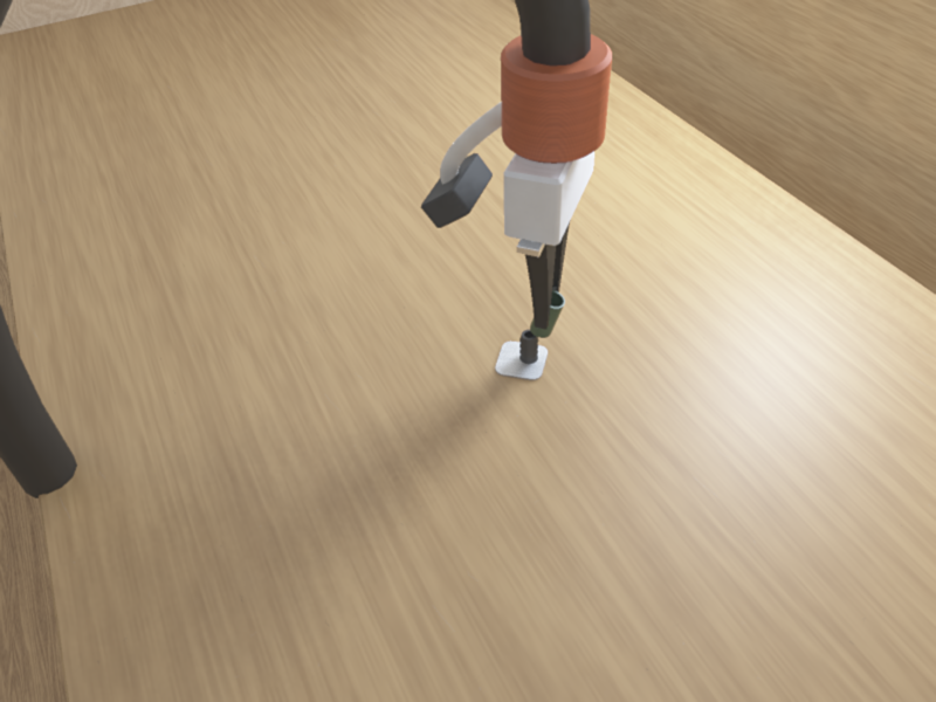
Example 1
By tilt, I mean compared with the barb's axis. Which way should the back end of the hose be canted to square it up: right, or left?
It should be canted left.
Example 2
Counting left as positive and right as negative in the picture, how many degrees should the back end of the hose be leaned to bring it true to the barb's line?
15.1°
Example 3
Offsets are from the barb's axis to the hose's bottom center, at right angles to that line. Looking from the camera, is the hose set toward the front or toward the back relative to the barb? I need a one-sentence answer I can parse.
It is set toward the back.
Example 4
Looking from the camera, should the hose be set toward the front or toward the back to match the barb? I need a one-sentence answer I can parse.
It should be set toward the front.
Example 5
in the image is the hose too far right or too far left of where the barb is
too far right
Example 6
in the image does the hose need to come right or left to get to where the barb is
left
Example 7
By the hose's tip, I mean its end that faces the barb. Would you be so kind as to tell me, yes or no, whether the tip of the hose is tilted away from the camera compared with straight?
Yes
